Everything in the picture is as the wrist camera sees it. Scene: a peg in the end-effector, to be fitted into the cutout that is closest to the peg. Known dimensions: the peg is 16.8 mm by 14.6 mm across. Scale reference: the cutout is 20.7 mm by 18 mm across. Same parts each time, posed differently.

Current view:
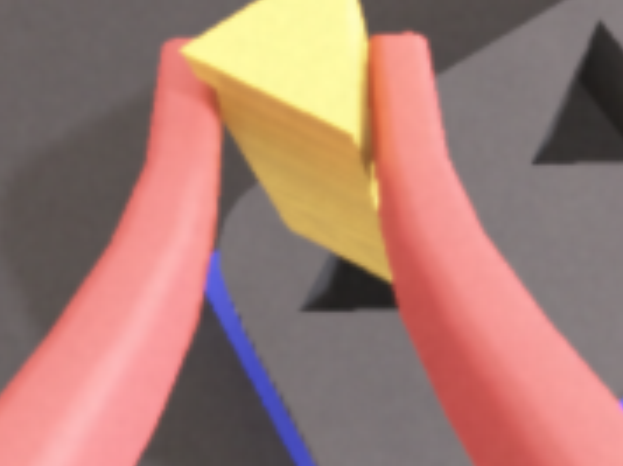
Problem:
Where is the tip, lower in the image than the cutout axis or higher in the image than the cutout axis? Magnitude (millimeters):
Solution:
2 mm lower
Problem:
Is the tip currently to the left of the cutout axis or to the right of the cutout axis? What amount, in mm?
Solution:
0 mm
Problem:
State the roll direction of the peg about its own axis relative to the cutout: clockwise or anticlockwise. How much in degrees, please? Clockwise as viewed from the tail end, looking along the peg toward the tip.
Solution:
29° clockwise
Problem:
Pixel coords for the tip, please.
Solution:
[362, 223]

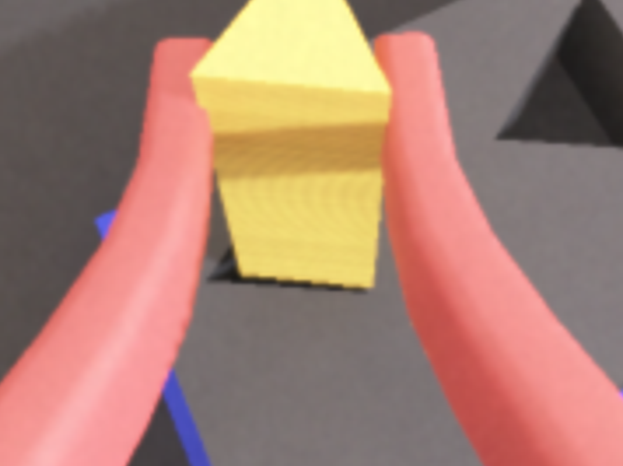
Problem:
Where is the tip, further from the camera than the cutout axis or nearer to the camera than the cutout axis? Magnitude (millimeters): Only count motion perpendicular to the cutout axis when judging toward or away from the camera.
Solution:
0 mm
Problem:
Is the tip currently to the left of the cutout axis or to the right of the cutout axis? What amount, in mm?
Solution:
3 mm right
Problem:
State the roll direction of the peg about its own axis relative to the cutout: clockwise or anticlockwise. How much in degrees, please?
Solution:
2° clockwise
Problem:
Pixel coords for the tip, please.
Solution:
[310, 242]

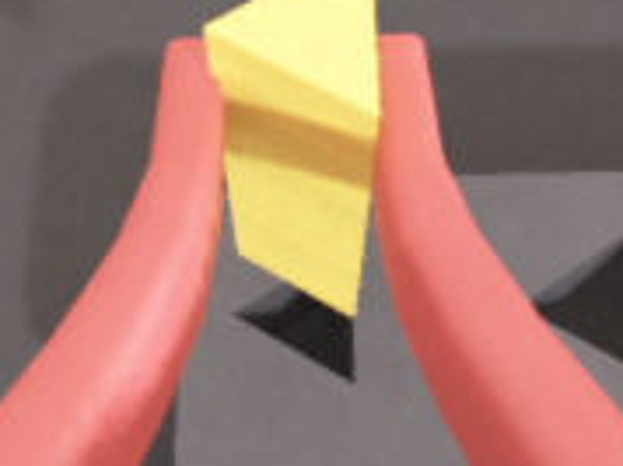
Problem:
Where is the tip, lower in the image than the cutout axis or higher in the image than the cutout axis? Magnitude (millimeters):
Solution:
0 mm
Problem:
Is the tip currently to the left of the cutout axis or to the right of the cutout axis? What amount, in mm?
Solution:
0 mm
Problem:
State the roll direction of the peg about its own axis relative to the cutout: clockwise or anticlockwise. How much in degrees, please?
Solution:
0°
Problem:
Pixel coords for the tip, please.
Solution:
[313, 251]

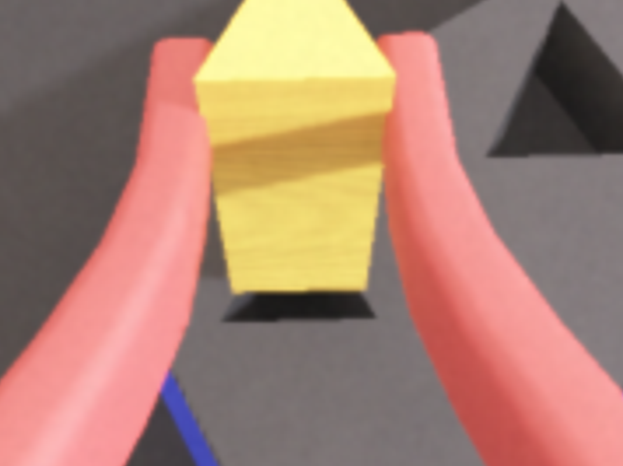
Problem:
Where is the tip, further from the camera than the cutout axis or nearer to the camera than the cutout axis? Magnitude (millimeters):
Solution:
1 mm further
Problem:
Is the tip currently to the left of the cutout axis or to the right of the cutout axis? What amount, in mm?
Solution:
0 mm
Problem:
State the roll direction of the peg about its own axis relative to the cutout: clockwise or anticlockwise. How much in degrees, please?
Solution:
0°
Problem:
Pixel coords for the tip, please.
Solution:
[298, 251]

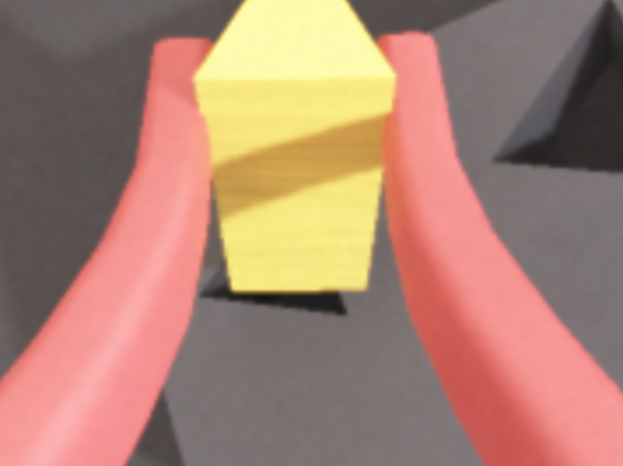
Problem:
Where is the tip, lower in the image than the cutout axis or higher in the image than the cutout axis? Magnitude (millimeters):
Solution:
0 mm
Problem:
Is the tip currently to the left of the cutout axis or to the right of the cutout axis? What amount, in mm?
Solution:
4 mm right
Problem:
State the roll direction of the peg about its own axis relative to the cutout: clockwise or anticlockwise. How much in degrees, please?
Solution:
10° anticlockwise
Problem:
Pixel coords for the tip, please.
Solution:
[298, 251]

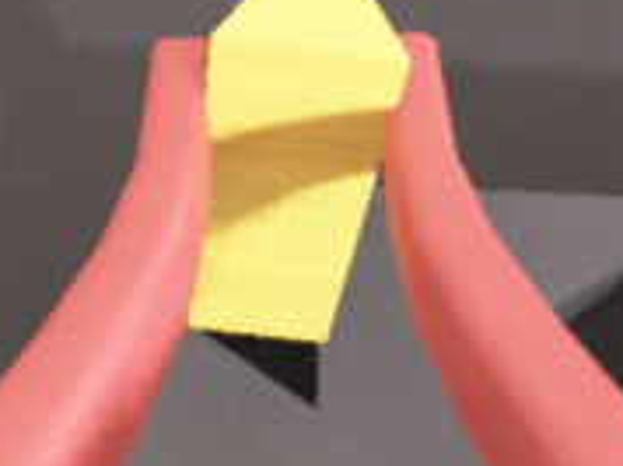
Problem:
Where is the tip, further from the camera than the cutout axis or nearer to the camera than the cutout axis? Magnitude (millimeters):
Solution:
0 mm
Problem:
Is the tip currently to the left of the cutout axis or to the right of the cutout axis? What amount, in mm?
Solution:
2 mm left
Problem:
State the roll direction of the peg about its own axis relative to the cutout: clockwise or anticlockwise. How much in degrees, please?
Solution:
27° anticlockwise
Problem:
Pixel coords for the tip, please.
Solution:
[261, 295]

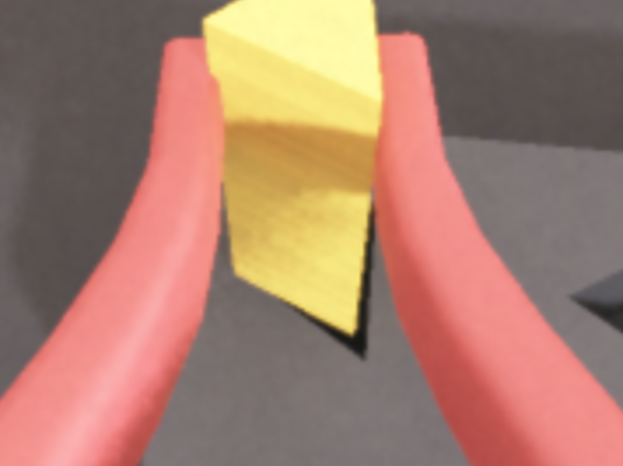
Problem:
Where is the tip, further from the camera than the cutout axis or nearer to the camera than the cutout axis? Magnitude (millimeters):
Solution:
0 mm
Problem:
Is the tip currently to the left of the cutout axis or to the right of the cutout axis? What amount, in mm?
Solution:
2 mm left
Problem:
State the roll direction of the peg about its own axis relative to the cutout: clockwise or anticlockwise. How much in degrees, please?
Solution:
9° anticlockwise
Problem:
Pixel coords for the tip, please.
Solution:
[310, 269]

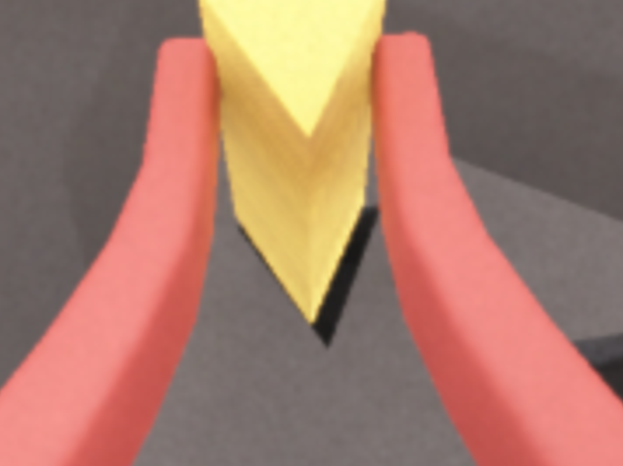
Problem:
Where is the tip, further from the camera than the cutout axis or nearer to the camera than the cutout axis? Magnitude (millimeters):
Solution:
1 mm nearer
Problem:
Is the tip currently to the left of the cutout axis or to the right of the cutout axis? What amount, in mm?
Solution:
2 mm left
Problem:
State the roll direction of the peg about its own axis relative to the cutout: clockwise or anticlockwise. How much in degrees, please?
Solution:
2° clockwise
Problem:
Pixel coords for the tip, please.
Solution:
[303, 246]
